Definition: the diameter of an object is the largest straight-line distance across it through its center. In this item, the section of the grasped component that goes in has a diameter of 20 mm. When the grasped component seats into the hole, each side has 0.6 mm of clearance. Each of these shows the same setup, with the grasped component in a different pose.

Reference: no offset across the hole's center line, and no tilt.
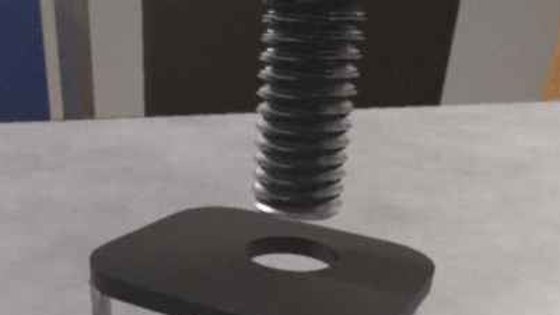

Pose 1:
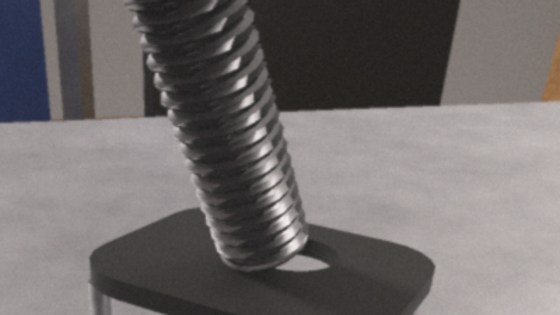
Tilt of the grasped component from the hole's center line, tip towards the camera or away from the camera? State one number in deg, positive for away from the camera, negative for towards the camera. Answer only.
17

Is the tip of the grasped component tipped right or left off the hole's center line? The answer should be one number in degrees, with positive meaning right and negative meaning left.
17

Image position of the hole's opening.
[291, 252]

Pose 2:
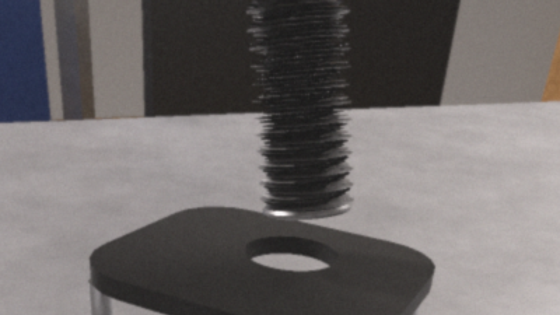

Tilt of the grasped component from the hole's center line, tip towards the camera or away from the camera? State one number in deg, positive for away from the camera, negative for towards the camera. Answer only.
-6

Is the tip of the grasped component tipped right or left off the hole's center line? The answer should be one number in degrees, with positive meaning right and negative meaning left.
9

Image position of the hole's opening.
[291, 252]

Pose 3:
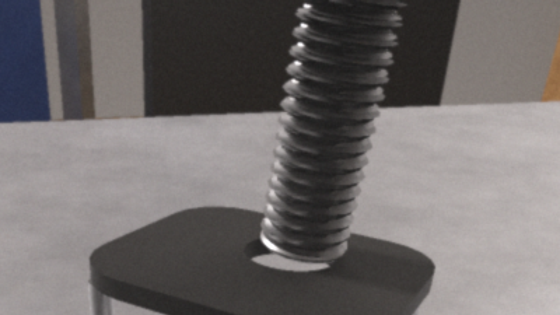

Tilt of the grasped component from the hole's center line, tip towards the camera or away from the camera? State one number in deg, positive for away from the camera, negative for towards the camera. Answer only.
4

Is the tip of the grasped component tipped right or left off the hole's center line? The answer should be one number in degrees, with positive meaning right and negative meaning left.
-5

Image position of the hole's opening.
[291, 252]

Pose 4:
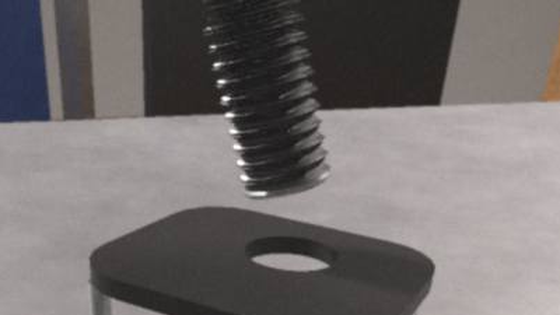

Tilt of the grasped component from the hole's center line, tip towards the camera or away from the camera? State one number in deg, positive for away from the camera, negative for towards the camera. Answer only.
-1

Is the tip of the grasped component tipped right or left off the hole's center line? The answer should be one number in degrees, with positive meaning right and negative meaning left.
17

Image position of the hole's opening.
[291, 252]

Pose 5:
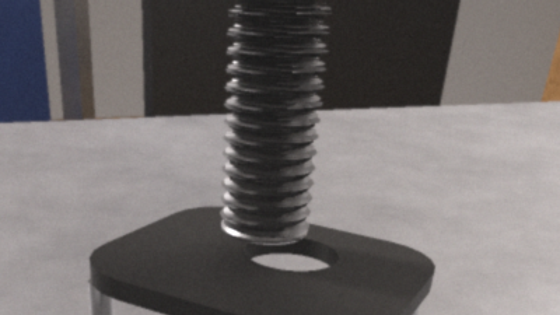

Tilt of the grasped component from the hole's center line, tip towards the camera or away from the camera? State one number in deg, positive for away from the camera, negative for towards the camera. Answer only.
0

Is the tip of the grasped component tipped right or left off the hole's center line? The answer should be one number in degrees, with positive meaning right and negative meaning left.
0

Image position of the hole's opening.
[291, 252]

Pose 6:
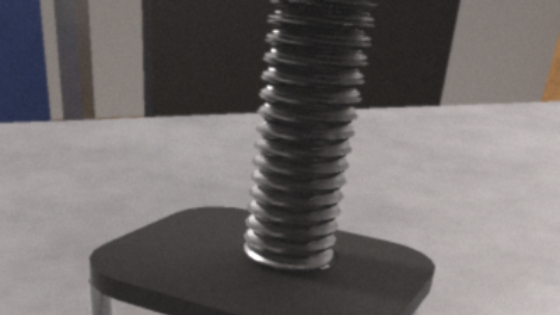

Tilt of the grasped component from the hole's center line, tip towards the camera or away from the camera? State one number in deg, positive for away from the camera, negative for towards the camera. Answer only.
1

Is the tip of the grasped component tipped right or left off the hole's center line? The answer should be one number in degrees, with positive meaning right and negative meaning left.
-3

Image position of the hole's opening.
[291, 252]
